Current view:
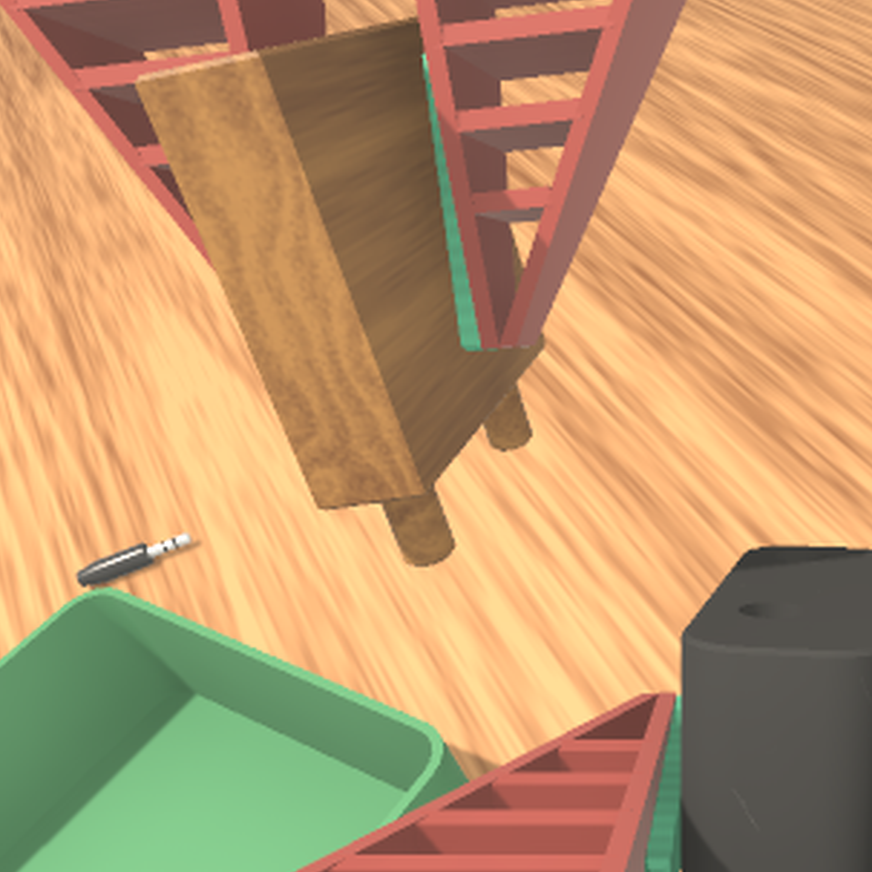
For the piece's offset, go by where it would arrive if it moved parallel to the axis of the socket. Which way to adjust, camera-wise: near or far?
Near.

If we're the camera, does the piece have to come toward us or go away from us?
toward us

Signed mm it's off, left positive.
31 mm

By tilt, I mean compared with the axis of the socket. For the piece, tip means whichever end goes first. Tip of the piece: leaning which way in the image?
Right

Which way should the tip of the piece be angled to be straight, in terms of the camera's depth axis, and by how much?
Toward the camera, 16.2°
